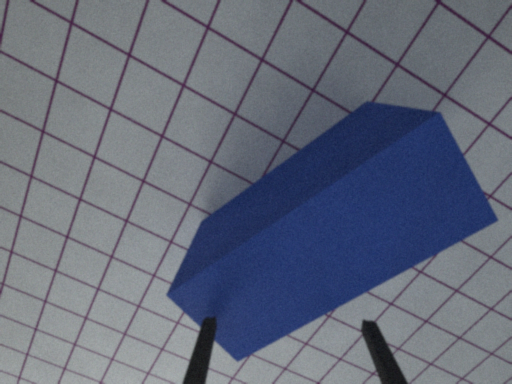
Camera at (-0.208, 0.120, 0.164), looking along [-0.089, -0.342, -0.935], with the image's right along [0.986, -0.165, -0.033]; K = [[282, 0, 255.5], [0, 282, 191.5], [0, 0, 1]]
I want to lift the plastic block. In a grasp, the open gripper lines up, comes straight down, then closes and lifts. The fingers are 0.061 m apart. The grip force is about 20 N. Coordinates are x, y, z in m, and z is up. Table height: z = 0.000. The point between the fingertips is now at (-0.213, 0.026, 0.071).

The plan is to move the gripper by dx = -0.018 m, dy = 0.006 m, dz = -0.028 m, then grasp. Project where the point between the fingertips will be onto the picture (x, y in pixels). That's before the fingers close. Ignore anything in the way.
(247, 275)

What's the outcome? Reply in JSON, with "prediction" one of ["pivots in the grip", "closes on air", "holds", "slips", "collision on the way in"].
{"prediction": "collision on the way in"}
